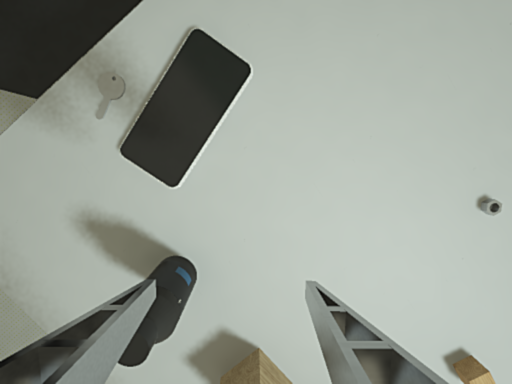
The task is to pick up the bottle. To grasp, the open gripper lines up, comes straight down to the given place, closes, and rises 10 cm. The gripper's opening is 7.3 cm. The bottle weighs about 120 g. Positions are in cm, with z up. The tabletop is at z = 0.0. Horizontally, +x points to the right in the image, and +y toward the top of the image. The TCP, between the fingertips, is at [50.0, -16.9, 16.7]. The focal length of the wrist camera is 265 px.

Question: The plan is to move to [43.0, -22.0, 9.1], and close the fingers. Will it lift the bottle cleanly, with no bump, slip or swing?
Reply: No.
